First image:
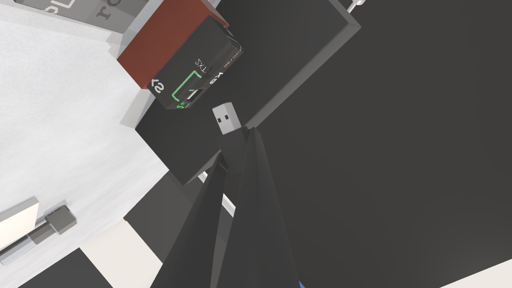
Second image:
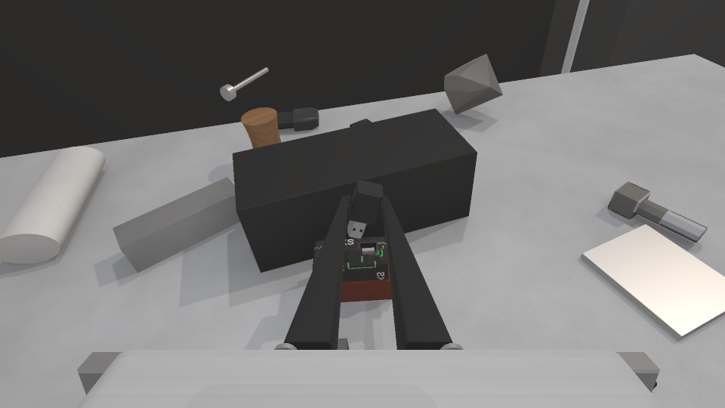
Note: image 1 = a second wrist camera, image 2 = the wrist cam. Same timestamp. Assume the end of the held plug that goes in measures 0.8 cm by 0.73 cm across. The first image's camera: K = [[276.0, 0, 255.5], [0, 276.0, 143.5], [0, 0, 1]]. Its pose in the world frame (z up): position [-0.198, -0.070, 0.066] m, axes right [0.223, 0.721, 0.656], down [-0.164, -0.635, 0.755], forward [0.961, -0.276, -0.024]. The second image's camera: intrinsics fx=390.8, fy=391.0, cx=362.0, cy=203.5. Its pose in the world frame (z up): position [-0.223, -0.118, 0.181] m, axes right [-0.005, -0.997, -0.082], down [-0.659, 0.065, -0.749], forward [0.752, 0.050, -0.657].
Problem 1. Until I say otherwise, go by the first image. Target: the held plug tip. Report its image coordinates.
(220, 105)
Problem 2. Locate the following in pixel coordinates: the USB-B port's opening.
(193, 95)
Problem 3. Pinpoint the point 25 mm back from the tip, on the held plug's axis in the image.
(242, 158)
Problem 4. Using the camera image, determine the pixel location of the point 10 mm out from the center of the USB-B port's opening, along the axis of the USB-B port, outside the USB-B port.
(208, 112)
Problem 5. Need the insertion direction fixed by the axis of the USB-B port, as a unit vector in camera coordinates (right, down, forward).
[-0.66, -0.75, 0.02]
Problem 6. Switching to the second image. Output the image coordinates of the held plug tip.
(354, 233)
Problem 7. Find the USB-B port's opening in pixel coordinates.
(368, 248)
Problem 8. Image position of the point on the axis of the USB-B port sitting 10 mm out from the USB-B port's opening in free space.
(366, 235)
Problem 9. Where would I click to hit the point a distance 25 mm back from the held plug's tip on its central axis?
(368, 195)
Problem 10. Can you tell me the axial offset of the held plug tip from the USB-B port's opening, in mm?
11.2 mm
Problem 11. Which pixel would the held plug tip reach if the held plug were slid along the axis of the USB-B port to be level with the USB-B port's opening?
(356, 248)
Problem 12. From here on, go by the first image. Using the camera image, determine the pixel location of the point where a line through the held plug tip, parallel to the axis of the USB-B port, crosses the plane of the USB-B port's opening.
(203, 86)
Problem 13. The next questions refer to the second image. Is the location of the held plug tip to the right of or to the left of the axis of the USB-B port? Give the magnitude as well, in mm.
Left, 5.8 mm
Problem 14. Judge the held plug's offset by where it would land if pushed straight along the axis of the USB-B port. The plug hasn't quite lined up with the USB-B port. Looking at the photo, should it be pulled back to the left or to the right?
It should be pulled back to the right.
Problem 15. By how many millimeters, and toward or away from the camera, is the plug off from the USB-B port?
1.2 mm away from the camera.
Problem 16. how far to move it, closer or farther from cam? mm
closer, 1.2 mm
